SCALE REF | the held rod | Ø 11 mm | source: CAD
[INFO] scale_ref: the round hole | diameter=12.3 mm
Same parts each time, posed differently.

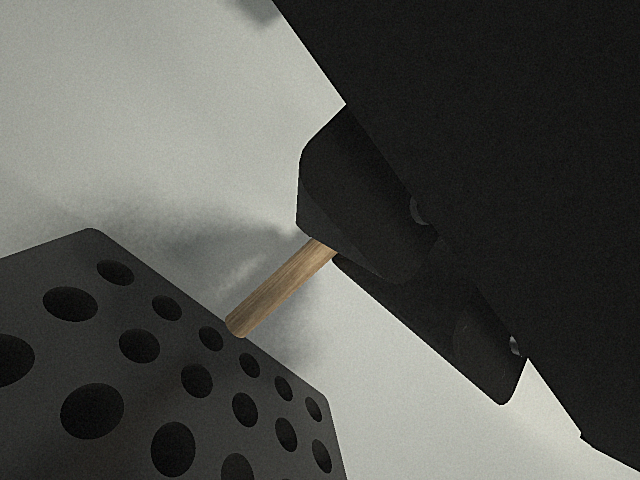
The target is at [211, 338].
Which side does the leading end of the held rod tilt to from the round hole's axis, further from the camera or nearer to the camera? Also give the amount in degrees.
1 deg further
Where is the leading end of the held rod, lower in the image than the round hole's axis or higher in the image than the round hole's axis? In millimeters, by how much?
3.1 mm lower
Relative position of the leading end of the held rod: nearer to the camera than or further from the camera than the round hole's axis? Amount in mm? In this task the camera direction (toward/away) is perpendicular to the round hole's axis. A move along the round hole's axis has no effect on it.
1.7 mm nearer

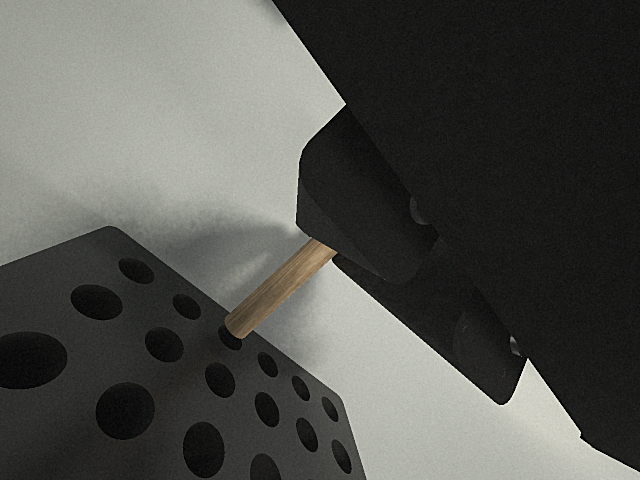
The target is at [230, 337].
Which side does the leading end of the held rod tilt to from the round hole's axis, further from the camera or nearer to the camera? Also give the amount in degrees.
0 deg
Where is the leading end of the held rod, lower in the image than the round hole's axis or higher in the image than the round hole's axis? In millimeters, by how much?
1.7 mm higher
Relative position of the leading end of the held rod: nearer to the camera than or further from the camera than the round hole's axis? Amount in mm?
1.7 mm nearer

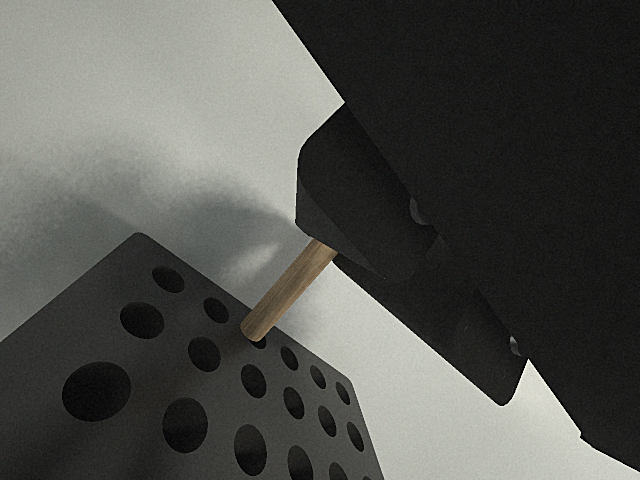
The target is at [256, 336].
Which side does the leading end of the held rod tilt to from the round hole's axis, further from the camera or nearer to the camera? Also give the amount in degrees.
5 deg further
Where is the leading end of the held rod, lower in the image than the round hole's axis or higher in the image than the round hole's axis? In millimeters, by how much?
3.1 mm higher
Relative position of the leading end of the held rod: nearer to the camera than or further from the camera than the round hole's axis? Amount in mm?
1.7 mm nearer

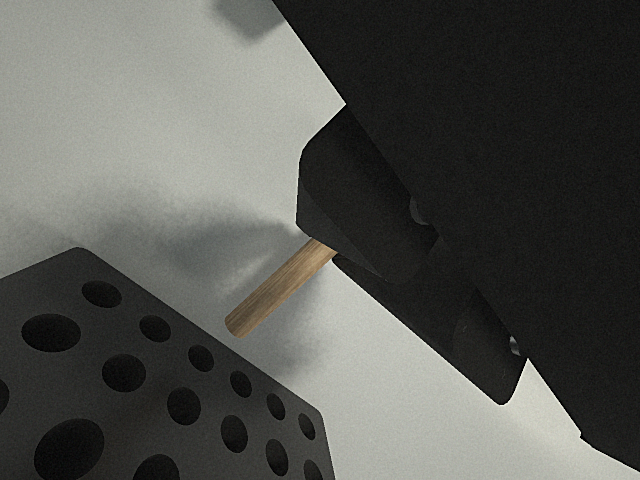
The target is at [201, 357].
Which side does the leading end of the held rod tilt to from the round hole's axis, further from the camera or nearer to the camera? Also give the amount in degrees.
0 deg
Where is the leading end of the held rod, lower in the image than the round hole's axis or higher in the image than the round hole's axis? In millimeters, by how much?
0.0 mm
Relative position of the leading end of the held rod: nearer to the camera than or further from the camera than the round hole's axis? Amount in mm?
0.0 mm

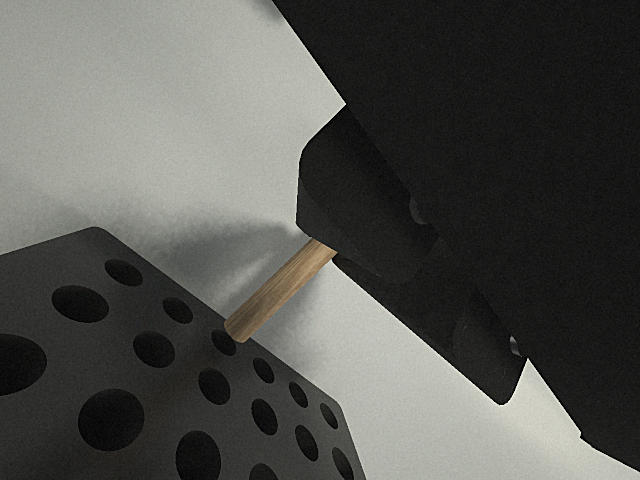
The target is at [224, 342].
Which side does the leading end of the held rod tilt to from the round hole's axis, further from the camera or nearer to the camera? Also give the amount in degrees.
0 deg
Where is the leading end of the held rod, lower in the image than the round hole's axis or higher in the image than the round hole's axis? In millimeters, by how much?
0.2 mm higher
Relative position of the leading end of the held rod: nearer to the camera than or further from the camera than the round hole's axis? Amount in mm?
0.0 mm

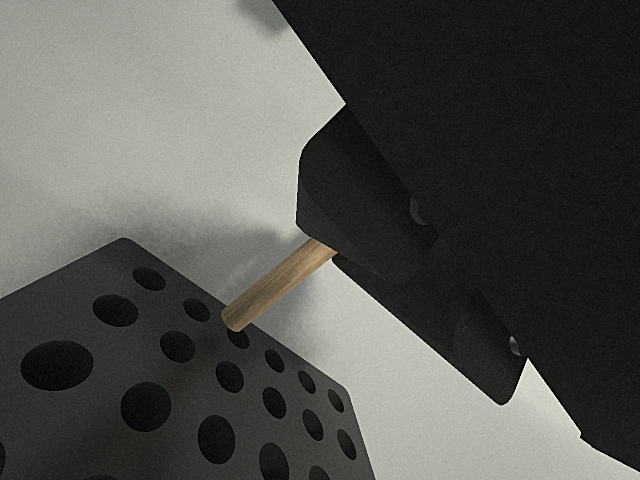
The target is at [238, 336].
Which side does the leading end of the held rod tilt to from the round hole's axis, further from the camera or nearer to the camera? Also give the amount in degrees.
0 deg
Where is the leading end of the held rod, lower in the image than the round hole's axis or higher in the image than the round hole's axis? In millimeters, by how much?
6.9 mm higher
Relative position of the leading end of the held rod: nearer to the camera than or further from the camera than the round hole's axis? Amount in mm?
6.6 mm nearer

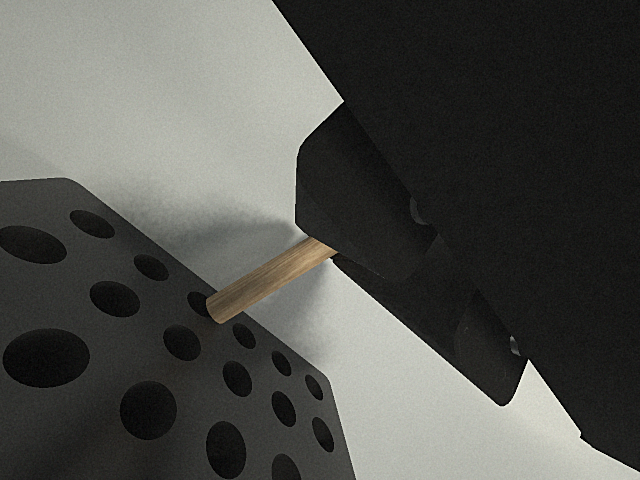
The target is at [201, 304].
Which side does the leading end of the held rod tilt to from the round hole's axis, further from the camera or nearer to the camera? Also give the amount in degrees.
5 deg nearer
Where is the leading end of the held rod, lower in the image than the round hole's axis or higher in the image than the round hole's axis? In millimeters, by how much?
5.2 mm lower
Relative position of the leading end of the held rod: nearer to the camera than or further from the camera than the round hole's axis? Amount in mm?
1.2 mm further

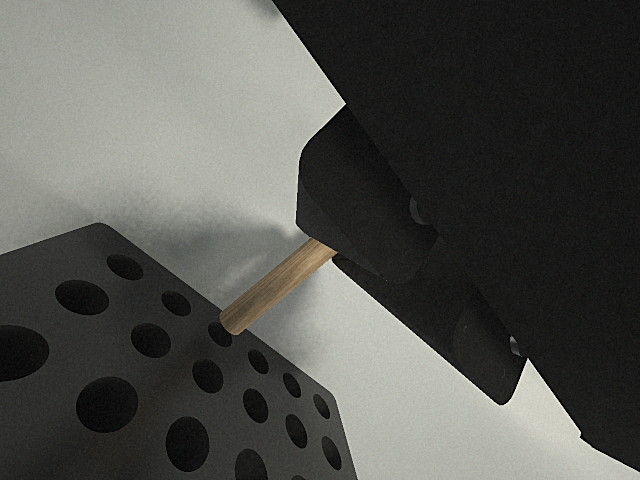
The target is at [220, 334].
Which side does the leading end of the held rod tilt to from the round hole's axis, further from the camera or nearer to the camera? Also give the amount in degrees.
1 deg nearer
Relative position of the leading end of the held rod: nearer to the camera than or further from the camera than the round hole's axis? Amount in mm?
2.9 mm nearer
